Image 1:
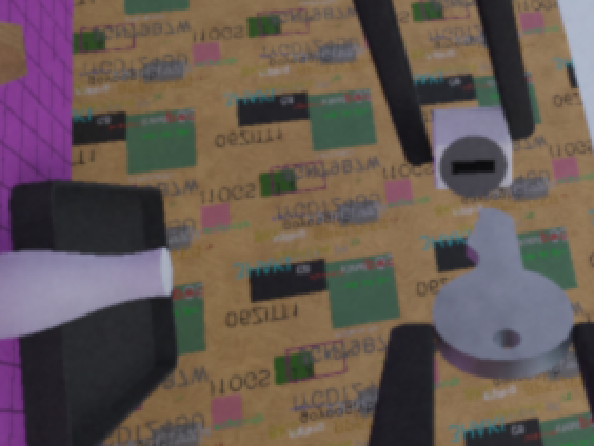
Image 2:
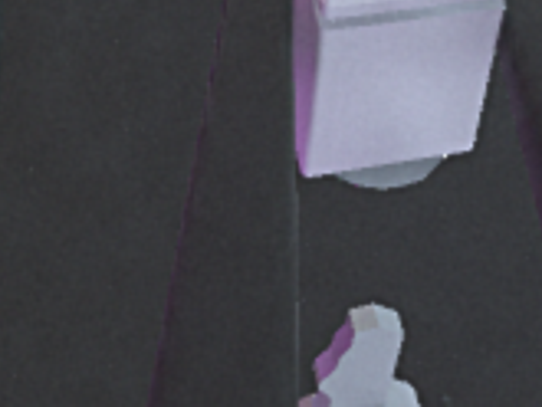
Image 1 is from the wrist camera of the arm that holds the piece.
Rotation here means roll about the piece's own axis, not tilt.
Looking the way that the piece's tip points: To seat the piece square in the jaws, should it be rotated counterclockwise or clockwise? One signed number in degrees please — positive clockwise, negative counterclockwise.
2
